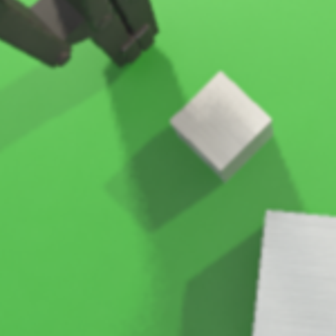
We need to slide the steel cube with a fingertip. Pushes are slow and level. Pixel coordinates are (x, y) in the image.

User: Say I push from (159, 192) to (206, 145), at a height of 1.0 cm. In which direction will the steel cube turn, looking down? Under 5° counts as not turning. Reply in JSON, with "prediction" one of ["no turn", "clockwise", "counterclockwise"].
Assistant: {"prediction": "no turn"}
